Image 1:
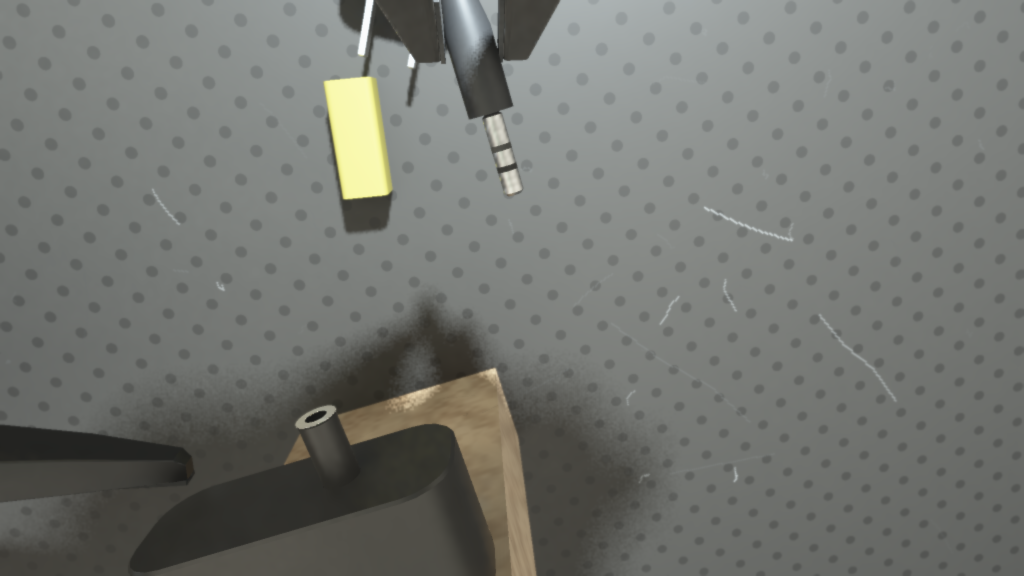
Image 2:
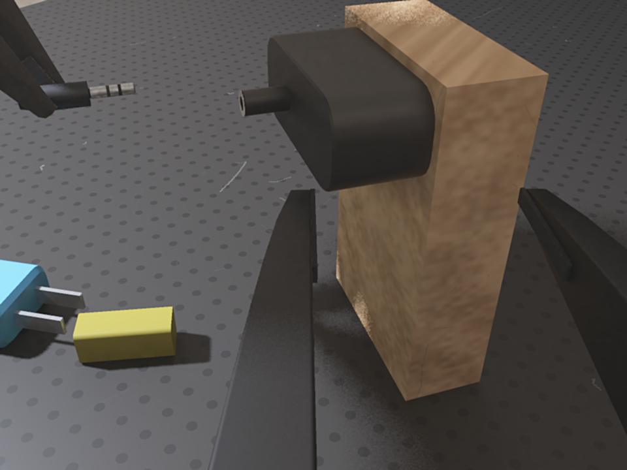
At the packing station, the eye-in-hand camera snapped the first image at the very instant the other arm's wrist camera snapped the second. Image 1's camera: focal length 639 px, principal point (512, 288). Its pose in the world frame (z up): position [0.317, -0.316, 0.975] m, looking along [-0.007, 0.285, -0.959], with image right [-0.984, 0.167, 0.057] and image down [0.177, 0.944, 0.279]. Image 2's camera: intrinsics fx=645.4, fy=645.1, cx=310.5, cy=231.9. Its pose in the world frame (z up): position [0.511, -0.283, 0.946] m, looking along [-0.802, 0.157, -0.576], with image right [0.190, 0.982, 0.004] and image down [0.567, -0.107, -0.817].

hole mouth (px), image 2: (241, 103)
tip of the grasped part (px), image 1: (514, 194)
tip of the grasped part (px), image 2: (135, 88)
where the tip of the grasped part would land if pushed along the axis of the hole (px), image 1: (553, 324)

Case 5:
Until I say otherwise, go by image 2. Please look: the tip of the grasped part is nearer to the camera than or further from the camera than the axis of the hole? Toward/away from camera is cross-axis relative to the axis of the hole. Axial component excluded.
further

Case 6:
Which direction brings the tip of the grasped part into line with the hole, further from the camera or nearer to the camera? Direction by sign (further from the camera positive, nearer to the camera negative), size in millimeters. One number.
-43.7
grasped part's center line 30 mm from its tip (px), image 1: (461, 12)
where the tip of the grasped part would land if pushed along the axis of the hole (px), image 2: (213, 79)
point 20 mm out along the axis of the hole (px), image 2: (164, 113)
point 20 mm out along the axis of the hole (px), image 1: (269, 310)

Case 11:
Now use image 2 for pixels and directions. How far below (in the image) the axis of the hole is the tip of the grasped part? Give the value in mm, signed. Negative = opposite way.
-7.8

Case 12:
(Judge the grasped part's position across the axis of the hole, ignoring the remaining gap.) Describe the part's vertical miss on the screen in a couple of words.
Too far up

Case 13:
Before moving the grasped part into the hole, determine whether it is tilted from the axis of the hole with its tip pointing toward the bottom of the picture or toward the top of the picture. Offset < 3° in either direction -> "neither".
neither
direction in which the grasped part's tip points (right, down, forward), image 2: [0.95, -0.17, 0.25]
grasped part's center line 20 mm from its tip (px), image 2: (68, 95)
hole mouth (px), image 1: (315, 416)
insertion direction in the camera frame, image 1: [0.28, 0.92, 0.28]
